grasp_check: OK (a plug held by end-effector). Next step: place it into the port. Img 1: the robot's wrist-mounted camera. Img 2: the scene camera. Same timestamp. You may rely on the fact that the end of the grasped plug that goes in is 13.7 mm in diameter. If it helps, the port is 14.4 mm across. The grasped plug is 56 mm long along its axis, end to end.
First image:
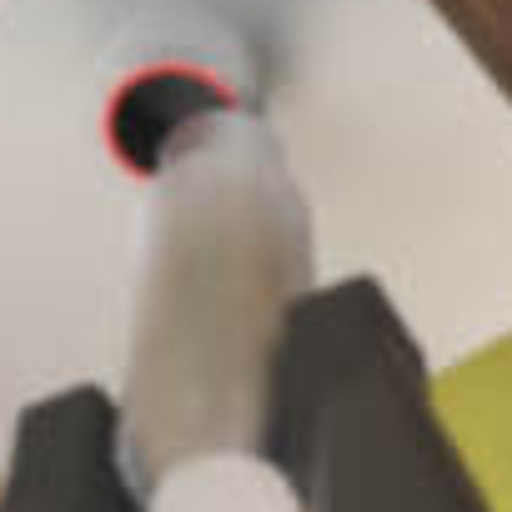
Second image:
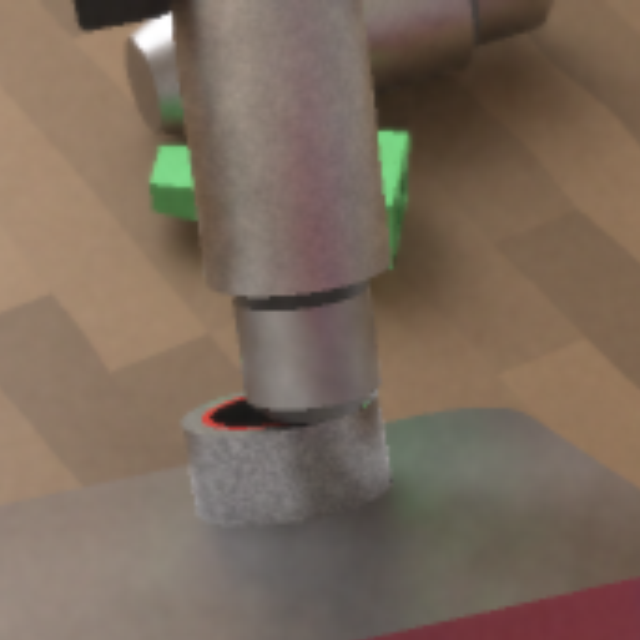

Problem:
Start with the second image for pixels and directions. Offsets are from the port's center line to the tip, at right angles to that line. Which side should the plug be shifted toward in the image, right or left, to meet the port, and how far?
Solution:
Left, 4 mm
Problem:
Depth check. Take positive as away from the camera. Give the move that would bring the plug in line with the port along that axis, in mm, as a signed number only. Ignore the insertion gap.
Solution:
+5
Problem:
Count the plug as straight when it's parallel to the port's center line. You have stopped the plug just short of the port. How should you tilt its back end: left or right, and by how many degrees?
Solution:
Left, 2°
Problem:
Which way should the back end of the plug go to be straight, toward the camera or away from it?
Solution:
Away from the camera, by 3°.
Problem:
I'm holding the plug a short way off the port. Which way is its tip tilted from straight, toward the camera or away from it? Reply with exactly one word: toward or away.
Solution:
away
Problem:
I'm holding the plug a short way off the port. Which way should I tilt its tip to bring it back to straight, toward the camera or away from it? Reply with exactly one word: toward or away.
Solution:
toward
